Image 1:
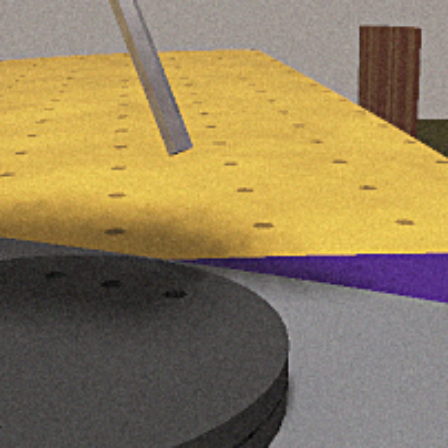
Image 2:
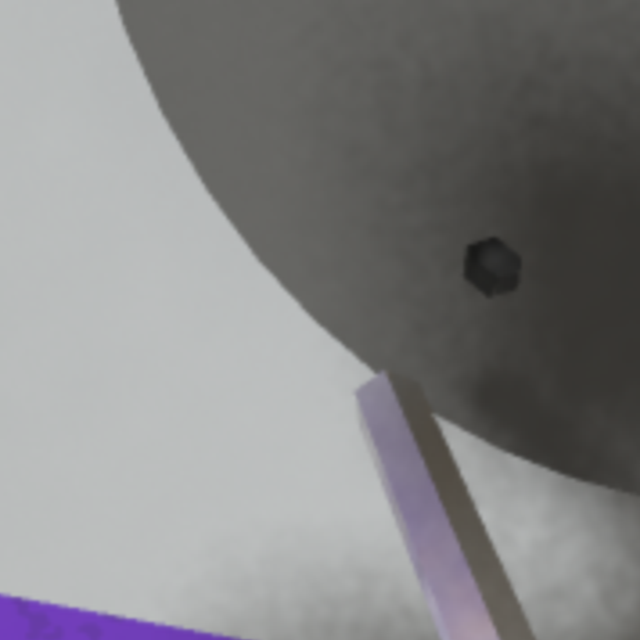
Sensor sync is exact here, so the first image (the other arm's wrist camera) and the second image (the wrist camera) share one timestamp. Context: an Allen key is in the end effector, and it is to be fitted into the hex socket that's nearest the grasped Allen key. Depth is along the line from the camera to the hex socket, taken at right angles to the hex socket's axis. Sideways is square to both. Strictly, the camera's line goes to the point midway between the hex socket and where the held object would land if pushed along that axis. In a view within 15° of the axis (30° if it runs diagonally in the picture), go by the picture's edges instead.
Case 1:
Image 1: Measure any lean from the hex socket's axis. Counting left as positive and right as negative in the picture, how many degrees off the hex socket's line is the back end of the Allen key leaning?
19°
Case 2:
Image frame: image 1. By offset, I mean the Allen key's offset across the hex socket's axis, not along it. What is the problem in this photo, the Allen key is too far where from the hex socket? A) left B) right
B
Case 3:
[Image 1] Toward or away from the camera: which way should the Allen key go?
Away from the camera
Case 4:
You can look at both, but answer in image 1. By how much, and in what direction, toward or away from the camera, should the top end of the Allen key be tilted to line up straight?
12° toward the camera
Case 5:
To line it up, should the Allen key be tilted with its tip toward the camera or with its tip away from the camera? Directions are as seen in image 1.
Tilt it 12° with its tip away from the camera.
